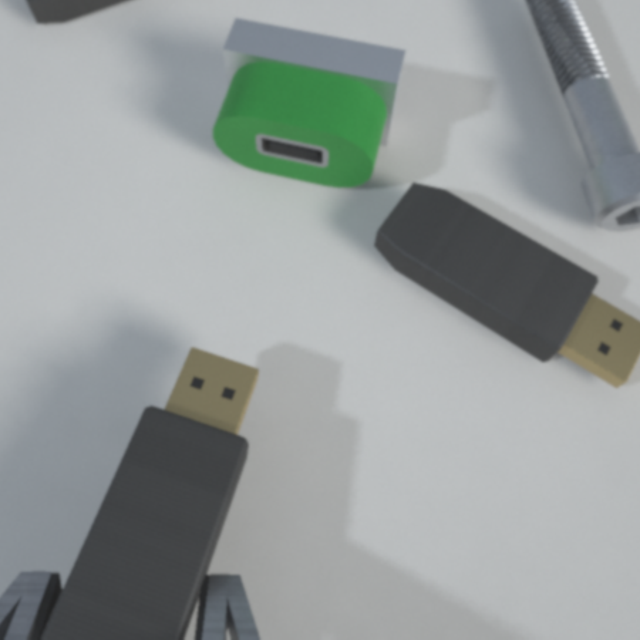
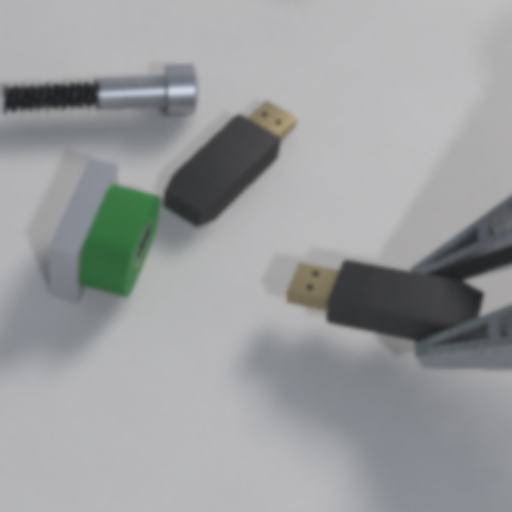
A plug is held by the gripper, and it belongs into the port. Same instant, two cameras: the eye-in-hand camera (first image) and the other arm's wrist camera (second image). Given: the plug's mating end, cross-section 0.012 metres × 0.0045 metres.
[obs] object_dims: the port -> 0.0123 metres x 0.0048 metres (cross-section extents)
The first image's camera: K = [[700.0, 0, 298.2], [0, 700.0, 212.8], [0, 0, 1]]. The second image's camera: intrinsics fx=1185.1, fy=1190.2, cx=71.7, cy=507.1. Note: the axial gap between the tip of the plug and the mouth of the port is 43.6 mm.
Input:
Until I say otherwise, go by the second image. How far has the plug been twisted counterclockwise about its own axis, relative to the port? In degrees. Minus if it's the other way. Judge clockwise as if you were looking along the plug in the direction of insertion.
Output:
-4
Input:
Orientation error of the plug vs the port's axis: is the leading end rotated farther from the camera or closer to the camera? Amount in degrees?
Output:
Farther, 8°
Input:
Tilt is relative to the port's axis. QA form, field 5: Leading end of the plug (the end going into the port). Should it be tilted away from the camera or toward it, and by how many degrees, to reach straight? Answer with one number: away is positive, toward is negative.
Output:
-8°
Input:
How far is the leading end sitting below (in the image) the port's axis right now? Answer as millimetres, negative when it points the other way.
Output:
0.1
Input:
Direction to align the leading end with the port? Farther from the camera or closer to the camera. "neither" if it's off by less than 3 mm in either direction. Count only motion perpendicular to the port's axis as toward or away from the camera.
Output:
neither
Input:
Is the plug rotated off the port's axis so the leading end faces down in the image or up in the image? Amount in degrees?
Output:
Down, 3°
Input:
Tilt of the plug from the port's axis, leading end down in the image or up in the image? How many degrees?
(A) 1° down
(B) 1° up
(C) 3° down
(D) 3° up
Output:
C
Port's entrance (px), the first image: (292, 150)
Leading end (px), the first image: (225, 362)
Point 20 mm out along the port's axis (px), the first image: (263, 239)
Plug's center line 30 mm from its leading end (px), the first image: (151, 548)
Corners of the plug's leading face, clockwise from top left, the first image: (191, 345), (259, 368), (258, 378), (192, 356)
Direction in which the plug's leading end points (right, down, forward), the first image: [0.29, -0.77, 0.57]
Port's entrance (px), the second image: (143, 243)
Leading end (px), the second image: (292, 282)
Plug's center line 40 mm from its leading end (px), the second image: (437, 311)
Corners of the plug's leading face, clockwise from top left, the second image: (298, 261), (298, 273), (285, 303), (286, 291)
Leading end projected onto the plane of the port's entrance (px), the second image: (143, 243)
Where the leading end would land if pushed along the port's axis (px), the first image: (292, 150)
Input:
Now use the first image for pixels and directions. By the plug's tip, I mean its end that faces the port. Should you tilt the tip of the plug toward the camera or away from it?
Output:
toward
